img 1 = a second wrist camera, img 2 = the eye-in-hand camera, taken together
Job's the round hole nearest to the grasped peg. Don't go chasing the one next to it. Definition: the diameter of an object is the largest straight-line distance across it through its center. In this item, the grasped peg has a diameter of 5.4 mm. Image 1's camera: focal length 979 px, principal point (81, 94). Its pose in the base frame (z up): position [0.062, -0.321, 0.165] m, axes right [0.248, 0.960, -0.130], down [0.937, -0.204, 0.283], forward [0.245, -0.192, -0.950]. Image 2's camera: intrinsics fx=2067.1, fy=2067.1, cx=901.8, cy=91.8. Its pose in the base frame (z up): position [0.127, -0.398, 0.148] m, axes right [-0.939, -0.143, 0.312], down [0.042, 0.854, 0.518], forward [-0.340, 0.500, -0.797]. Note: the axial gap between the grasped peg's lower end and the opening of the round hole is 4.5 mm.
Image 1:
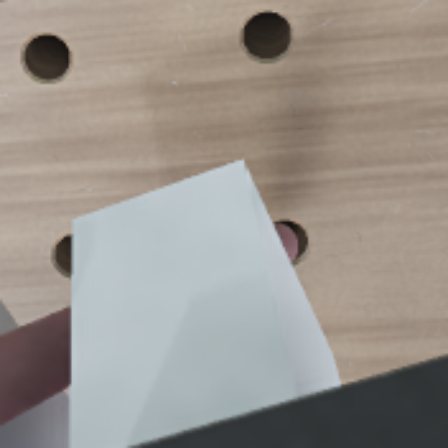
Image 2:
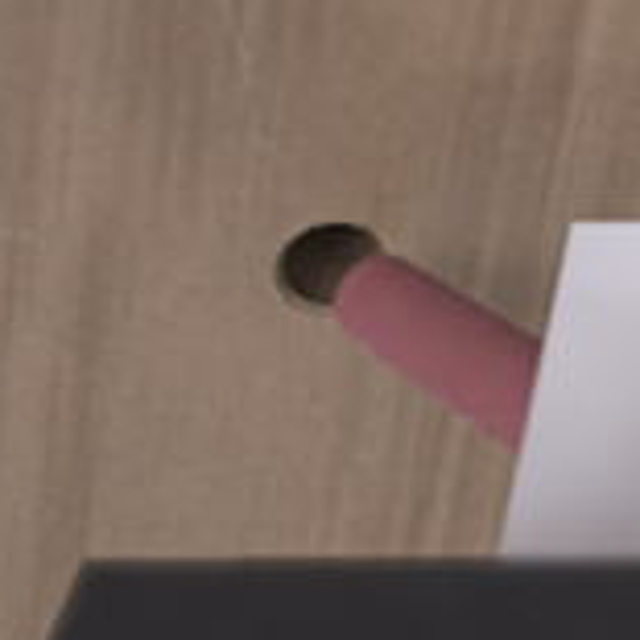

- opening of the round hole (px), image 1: (284, 242)
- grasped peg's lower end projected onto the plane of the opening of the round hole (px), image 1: (274, 229)
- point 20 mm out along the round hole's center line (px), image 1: (296, 320)
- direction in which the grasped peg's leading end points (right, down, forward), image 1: [0.48, -0.01, 0.88]
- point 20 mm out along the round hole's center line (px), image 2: (372, 500)

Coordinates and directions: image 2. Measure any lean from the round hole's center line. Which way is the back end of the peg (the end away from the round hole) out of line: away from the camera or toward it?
Toward it

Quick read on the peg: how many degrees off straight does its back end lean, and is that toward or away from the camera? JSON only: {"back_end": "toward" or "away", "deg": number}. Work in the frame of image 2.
{"back_end": "toward", "deg": 15}
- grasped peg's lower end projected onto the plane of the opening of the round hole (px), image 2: (371, 254)

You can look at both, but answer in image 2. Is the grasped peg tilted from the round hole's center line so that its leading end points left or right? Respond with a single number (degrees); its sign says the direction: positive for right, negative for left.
-21

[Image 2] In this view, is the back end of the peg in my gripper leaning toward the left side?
No
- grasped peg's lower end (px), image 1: (276, 244)
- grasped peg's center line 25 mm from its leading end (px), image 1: (203, 280)

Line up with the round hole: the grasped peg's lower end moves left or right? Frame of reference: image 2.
left

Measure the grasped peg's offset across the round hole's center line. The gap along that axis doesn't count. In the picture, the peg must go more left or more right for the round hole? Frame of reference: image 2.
More left
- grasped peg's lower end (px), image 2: (379, 300)
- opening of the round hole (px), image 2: (335, 269)
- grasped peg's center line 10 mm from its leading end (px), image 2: (461, 353)
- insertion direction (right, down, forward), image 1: [0.13, -0.28, 0.95]
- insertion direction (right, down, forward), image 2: [-0.31, -0.52, 0.80]

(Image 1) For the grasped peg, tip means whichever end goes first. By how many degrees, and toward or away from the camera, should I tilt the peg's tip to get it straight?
19 degrees, toward the camera.

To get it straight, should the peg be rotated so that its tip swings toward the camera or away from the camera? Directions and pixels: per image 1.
Toward the camera

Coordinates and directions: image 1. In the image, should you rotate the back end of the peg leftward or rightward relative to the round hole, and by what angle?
Rightward, 18°
